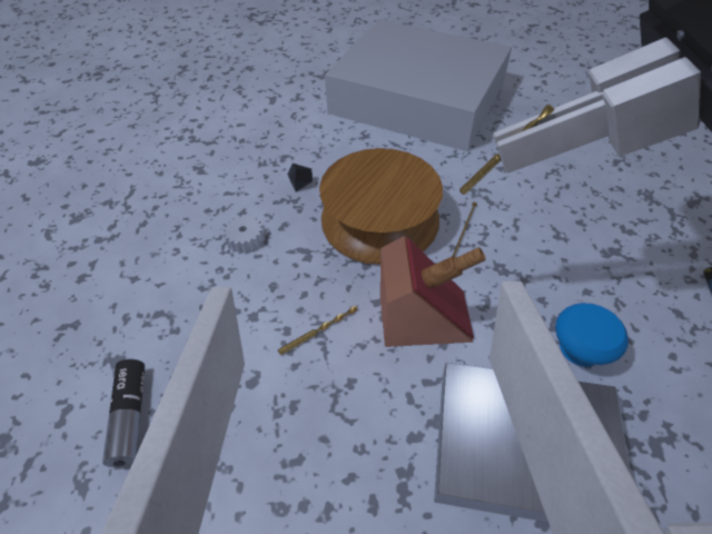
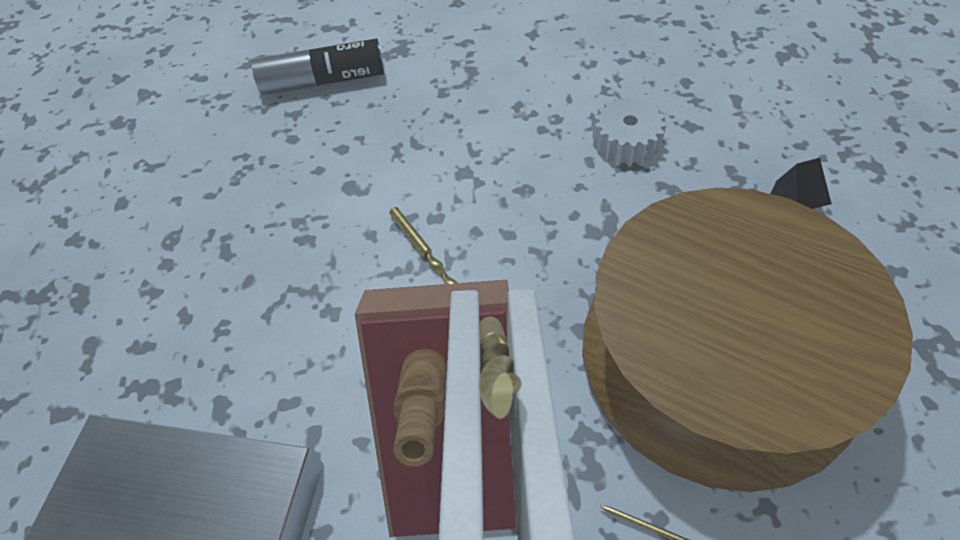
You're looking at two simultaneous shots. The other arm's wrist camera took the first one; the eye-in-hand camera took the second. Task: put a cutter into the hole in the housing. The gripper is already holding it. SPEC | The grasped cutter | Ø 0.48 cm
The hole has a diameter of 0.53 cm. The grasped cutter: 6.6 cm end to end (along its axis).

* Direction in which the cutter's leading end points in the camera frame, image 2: [0.00, -0.02, 1.00]
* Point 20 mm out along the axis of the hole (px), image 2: [404, 509]
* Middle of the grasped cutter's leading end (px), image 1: [461, 192]

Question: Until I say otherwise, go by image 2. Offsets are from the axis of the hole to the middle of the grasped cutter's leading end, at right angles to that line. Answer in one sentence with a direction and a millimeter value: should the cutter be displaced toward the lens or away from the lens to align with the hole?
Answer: It should be displaced 37.1 mm away from the lens.
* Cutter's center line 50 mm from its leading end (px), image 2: [497, 369]

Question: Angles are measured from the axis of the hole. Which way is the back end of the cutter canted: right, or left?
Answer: It's canted left.

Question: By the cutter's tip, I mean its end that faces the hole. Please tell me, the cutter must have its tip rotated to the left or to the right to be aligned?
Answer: To the left.
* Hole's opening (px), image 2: [413, 451]
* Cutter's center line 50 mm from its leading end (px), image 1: [527, 129]

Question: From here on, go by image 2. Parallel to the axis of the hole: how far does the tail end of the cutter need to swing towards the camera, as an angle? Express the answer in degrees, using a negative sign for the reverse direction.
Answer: -19

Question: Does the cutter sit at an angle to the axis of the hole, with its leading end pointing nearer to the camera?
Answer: No
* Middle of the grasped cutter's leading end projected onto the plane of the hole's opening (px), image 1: [449, 198]
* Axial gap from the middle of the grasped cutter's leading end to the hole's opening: 0.81 cm
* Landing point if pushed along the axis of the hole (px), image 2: [489, 312]
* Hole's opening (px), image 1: [482, 253]
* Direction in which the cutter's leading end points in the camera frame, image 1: [-0.55, 0.56, 0.62]
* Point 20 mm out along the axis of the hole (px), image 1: [513, 239]
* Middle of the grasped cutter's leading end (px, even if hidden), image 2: [489, 328]

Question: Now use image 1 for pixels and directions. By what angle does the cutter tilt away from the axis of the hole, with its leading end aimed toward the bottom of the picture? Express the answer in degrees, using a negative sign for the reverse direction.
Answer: 14

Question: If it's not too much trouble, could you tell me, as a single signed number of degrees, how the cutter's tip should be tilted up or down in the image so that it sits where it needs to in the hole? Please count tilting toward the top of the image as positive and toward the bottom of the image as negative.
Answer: +14°
